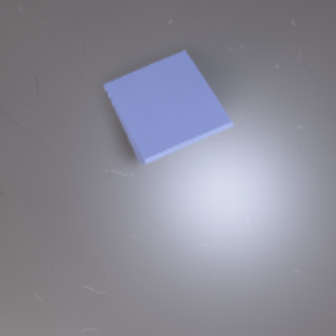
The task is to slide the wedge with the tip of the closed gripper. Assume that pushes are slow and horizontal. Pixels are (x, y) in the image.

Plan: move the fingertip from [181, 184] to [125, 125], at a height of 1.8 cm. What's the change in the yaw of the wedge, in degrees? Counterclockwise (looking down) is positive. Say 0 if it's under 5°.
-41
